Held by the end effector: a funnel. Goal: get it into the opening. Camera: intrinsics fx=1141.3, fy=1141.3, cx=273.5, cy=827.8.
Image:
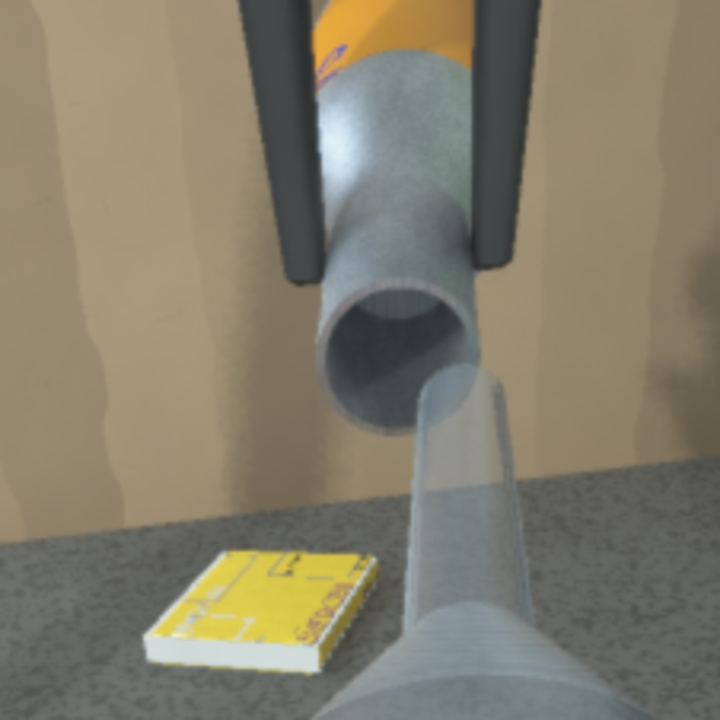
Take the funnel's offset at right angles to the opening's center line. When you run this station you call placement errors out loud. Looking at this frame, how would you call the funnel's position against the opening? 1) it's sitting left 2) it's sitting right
2
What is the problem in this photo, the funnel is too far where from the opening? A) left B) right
B
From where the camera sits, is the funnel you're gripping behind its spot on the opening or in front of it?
Behind
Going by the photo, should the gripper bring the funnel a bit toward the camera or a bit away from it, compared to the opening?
A bit toward the camera, 2 mm.
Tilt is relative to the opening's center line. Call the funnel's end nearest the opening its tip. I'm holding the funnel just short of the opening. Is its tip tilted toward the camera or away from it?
Toward the camera.
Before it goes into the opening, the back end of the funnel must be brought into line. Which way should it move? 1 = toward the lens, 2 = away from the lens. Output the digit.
1
